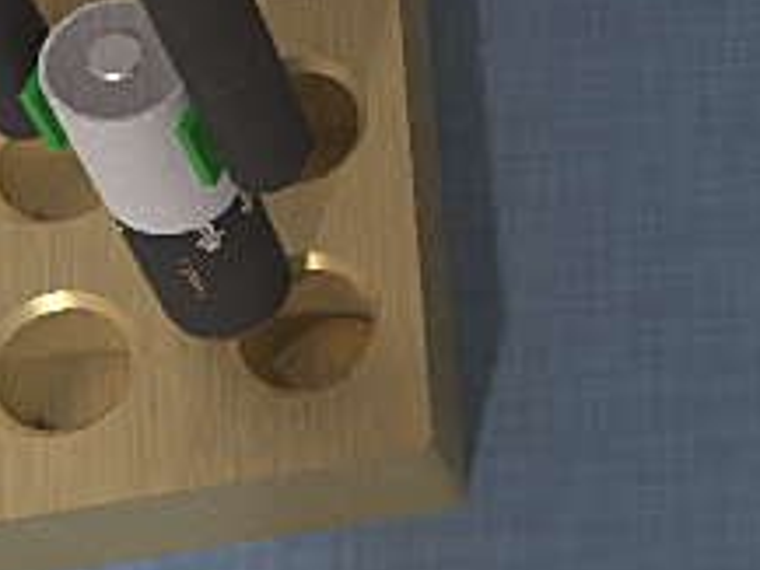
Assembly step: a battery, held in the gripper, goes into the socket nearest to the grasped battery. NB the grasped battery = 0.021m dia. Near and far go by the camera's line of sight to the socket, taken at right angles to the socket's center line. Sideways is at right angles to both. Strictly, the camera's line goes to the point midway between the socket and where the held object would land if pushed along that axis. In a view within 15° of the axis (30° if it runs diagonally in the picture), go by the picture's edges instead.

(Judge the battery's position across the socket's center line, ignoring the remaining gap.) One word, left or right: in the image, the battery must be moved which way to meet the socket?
right
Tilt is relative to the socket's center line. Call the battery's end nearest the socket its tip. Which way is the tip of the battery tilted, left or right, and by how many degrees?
Left, 4 degrees
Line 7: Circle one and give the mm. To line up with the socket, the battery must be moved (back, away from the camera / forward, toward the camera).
Forward, toward the camera, 11 mm
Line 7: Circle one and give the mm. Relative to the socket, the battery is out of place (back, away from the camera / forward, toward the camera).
Back, away from the camera, 11 mm
